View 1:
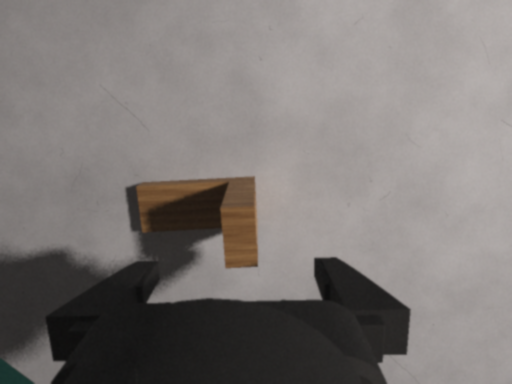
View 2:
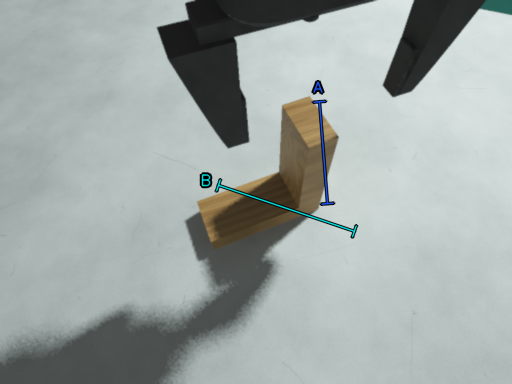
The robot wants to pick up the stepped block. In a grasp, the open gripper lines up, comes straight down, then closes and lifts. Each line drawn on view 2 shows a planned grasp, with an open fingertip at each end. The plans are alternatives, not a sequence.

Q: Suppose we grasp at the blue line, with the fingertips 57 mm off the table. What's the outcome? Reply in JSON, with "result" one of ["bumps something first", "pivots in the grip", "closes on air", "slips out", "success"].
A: {"result": "slips out"}

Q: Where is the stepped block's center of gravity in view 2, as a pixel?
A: [279, 183]

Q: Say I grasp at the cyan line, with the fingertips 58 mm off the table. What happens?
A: The fingers miss it, and close on air.
